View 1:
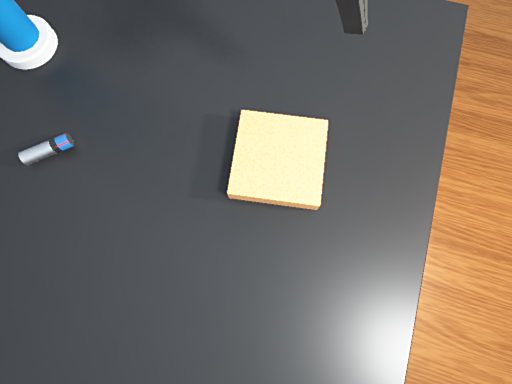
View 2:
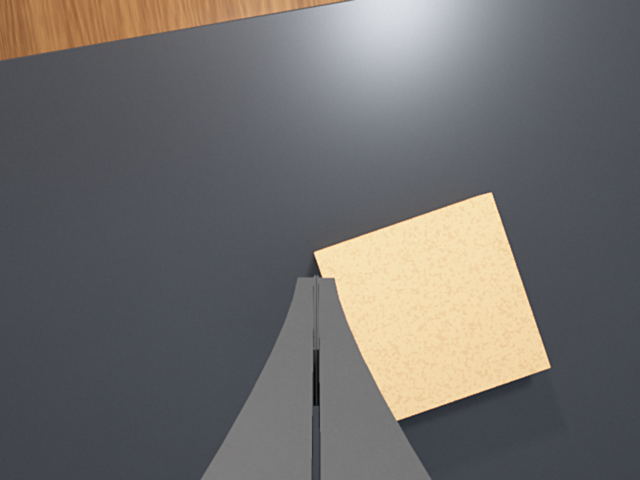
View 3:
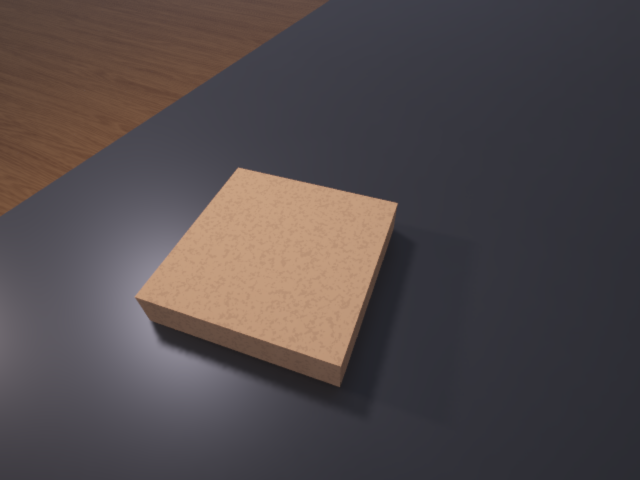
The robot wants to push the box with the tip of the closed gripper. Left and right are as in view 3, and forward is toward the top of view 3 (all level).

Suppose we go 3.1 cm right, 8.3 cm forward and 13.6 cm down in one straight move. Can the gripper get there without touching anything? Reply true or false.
true
